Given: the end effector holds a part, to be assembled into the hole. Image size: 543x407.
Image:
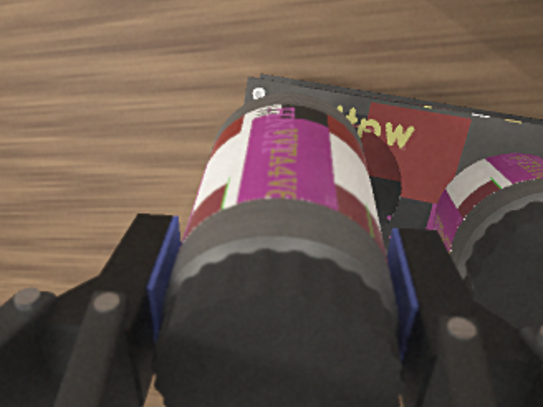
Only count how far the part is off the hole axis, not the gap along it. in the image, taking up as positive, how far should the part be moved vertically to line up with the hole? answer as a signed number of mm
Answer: -15.0 mm

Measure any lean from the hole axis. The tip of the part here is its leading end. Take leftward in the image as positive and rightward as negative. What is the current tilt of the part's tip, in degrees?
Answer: 7°

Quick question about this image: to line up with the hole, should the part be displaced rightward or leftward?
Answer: It should be displaced rightward.

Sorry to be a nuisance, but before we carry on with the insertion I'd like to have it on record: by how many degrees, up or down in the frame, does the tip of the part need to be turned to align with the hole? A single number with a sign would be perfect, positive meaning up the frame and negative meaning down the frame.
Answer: -17°

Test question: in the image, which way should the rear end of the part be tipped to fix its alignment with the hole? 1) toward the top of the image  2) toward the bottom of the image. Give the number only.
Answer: 1

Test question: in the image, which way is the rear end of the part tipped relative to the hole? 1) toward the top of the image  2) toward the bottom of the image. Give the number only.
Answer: 2
